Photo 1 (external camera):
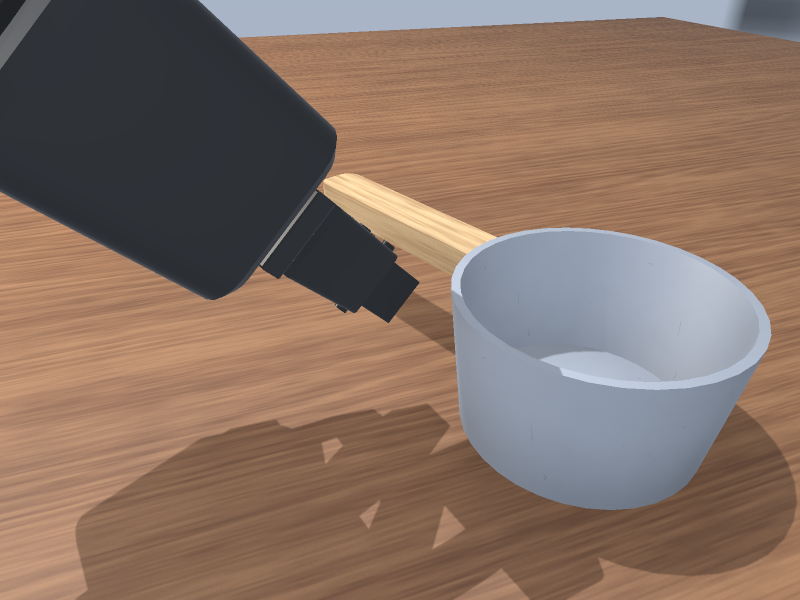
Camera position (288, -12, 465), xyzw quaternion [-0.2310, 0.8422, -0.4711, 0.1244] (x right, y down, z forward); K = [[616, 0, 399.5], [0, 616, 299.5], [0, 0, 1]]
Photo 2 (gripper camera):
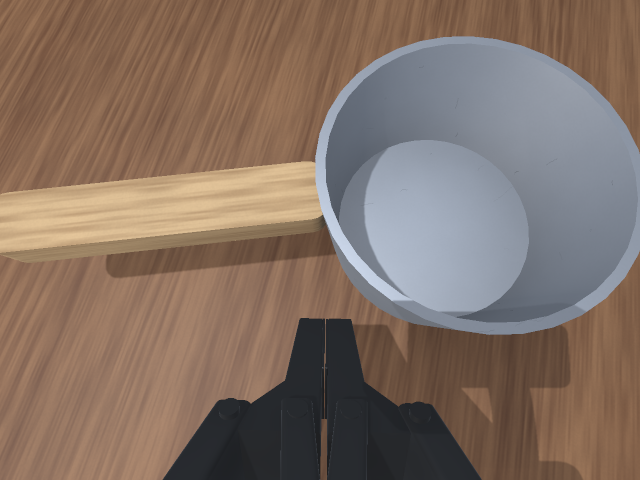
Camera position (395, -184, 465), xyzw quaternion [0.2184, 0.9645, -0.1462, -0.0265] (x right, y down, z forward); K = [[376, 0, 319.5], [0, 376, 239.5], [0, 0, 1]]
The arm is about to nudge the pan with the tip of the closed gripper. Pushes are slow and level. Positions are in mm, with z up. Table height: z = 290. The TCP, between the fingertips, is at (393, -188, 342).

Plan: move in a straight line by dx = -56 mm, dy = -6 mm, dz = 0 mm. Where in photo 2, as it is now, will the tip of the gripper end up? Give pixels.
(467, 254)

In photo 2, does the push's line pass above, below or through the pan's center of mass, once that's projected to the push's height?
Below it

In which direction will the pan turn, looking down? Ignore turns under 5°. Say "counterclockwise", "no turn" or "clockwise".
counterclockwise
